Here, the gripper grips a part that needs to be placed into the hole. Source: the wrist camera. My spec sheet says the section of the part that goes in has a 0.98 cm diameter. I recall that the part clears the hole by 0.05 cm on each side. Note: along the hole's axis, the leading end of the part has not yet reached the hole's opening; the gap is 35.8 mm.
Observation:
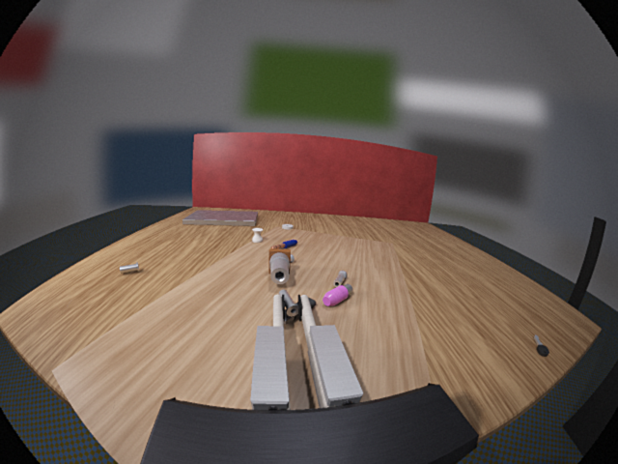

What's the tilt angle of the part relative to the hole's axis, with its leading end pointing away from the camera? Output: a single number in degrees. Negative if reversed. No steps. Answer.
-4
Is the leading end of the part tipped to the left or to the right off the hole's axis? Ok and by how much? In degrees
left, 17°
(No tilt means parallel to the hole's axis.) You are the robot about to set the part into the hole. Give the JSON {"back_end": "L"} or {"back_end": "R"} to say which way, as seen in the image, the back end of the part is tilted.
{"back_end": "R"}
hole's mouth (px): (279, 276)
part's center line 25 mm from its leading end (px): (291, 308)
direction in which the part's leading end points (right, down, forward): [-0.42, -0.32, 0.85]
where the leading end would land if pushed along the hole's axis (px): (282, 277)
